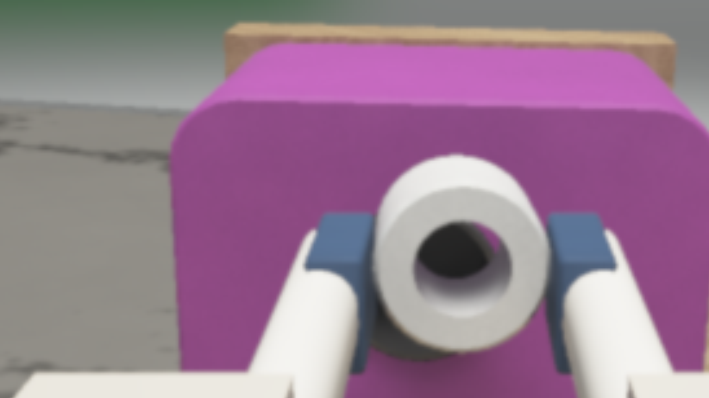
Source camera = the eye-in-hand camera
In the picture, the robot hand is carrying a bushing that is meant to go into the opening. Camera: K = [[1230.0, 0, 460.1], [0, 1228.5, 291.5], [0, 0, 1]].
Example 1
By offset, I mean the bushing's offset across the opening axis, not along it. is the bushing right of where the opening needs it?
yes
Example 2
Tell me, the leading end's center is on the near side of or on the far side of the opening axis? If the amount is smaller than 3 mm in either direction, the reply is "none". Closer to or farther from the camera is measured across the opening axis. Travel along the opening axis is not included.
Near side
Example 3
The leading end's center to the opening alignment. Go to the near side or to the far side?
Far side
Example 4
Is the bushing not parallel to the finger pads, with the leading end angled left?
Yes
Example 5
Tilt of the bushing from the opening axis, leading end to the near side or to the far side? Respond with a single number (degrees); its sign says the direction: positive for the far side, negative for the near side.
3.6
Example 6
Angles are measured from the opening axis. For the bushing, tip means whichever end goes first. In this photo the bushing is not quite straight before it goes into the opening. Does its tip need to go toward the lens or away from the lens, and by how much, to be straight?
Toward the lens, 3.6°
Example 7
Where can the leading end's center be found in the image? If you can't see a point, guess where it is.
(455, 236)
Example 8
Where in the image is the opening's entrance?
(418, 285)
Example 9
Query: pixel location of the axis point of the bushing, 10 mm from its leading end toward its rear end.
(459, 255)
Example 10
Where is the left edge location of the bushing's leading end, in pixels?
(375, 231)
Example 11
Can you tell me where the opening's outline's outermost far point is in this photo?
(414, 354)
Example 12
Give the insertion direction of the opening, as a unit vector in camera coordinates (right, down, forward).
[0.00, -0.33, 0.95]
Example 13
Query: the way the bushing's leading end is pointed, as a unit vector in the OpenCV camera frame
[-0.05, -0.27, 0.96]
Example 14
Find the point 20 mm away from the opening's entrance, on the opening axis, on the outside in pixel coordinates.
(413, 338)
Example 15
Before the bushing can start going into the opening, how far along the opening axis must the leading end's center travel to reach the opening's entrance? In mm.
13 mm
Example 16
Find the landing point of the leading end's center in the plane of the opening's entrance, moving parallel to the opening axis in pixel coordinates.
(455, 208)
